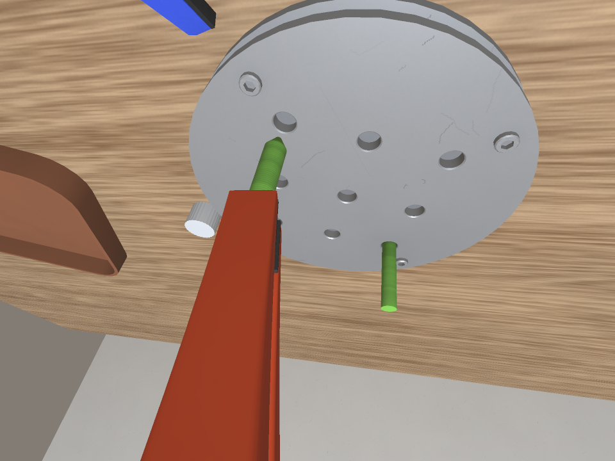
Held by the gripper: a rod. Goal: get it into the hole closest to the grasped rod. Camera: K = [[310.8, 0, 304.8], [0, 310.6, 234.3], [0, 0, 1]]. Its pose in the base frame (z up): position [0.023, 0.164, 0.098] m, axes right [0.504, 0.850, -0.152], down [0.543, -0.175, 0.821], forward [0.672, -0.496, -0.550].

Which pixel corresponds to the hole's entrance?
[284, 123]
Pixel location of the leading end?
[278, 139]
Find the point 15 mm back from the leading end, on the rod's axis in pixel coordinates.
[265, 180]
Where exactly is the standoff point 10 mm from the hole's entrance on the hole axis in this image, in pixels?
[278, 143]
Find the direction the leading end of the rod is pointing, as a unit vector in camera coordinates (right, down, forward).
[0.18, -0.87, 0.47]
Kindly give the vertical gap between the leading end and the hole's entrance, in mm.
12.3 mm
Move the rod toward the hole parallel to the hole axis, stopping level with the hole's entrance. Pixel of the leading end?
[286, 113]
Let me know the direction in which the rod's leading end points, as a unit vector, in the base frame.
[-0.06, 0.08, -1.00]
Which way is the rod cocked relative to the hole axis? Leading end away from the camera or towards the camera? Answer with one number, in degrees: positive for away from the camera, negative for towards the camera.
-6
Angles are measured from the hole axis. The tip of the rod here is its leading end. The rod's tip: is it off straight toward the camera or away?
Toward, by 6°.
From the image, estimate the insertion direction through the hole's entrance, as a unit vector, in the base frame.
[0.00, 0.00, -1.00]
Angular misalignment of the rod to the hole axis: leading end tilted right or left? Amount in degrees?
0 degrees
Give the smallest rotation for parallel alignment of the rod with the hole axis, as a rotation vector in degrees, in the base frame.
[-4, -4, 0]
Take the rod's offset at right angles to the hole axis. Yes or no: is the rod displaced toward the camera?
Yes
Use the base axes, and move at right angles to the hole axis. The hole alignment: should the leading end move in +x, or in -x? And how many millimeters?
+x, 2.7 mm
